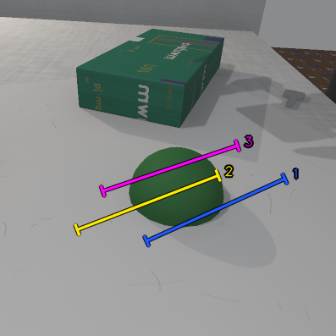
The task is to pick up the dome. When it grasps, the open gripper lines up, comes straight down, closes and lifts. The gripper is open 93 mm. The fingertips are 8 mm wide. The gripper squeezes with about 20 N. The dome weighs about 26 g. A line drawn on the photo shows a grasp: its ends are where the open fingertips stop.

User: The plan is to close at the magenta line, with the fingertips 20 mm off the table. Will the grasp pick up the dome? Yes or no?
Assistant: No
